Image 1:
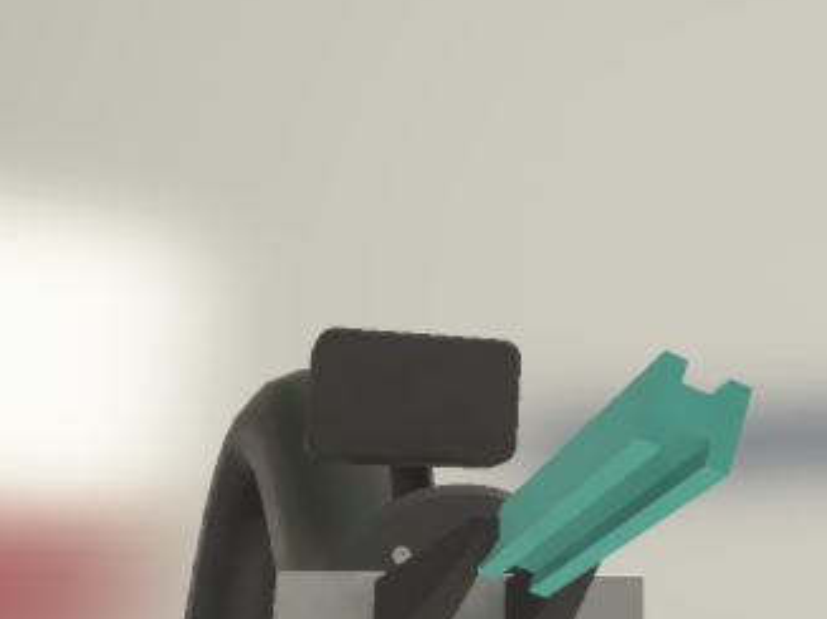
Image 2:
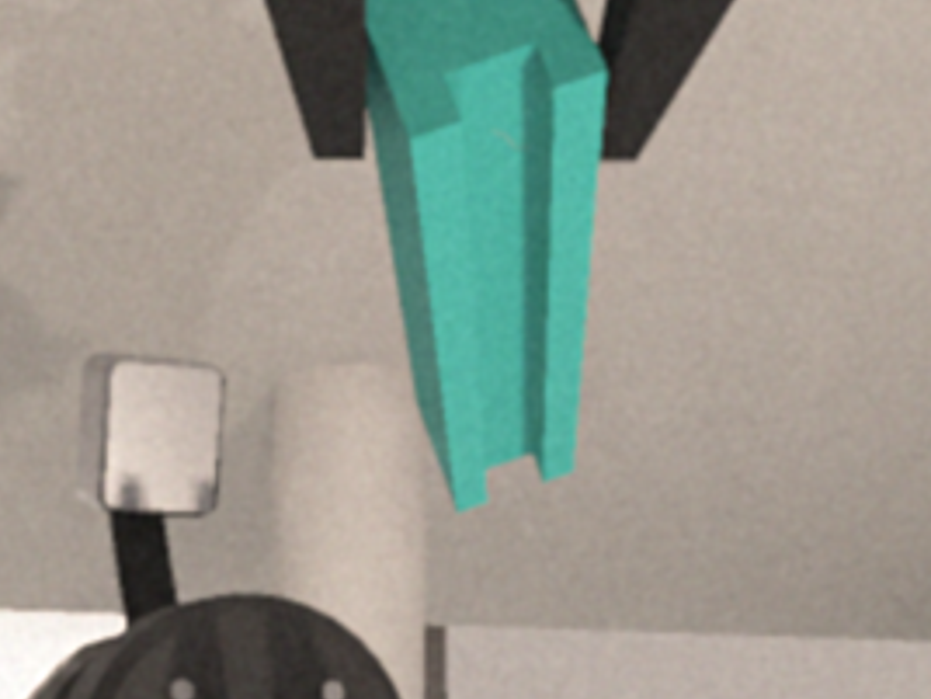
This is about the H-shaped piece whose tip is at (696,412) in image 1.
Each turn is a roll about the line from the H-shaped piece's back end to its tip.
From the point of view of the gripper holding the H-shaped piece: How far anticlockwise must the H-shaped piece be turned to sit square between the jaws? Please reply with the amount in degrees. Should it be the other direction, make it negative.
-19
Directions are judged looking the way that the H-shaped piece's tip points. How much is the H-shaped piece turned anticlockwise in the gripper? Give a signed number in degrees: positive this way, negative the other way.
19
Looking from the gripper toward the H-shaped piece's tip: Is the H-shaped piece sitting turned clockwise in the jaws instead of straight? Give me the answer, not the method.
no
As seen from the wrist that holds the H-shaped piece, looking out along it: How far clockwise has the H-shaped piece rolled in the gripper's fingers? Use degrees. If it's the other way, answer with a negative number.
-19
